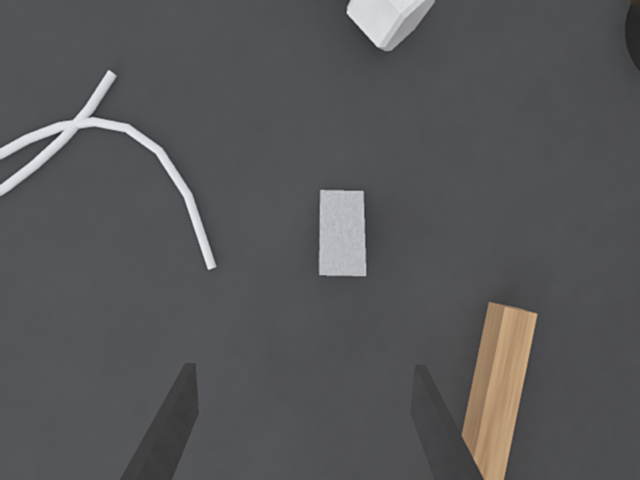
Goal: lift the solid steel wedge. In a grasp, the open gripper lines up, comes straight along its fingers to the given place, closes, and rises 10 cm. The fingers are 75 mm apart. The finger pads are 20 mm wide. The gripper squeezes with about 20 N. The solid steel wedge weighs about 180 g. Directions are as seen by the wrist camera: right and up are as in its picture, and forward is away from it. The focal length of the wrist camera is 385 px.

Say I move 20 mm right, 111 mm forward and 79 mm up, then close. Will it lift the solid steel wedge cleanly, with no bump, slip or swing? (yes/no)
no

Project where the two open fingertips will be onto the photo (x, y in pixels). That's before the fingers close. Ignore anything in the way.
(285, 196) and (401, 198)

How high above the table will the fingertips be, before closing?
24 mm

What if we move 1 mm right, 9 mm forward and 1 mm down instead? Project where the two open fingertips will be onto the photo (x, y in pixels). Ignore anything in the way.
(209, 379) and (410, 380)

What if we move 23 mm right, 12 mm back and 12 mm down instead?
(258, 438) and (491, 438)

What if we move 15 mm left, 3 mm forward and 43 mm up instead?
(158, 263) and (368, 265)

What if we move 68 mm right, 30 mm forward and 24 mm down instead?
(380, 415) and (553, 415)

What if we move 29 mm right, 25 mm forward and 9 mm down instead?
(286, 386) and (465, 386)

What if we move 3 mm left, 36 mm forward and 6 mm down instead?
(216, 369) and (384, 370)

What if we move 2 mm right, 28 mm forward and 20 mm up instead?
(223, 314) and (399, 316)
